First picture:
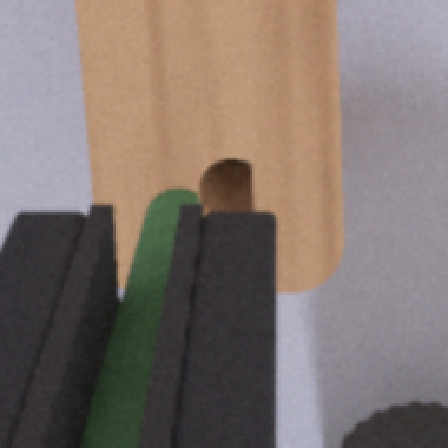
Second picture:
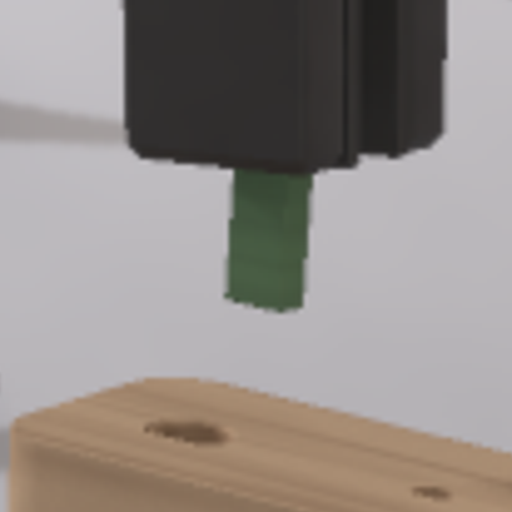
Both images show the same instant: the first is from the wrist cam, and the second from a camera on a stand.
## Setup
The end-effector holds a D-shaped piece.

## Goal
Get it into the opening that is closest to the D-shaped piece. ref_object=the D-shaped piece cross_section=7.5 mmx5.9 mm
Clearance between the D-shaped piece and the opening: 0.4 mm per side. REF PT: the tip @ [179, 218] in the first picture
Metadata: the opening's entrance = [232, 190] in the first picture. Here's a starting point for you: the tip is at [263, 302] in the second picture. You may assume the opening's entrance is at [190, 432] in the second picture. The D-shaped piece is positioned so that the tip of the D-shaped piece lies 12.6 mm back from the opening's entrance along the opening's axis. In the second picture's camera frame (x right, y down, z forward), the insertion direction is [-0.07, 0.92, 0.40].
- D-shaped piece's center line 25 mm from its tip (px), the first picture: [142, 392]
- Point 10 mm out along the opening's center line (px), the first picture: [226, 237]
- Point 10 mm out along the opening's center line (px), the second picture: [197, 330]
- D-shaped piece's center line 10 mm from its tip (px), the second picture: [271, 197]
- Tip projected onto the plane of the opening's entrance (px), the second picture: [254, 432]
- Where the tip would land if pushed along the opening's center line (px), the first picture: [191, 160]

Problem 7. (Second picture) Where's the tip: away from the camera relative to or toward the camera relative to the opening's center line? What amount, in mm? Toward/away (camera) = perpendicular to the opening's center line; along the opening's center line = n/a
Away, 1.7 mm

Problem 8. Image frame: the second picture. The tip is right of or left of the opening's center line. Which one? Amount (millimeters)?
Right, 6.1 mm

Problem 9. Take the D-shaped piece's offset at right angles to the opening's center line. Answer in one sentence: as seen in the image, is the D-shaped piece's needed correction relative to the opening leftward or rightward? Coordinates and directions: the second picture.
Its needed correction is leftward.

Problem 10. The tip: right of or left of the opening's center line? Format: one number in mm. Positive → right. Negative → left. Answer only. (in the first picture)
-5.5

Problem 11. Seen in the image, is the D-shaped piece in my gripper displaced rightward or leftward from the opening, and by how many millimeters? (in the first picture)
Leftward, 5.5 mm
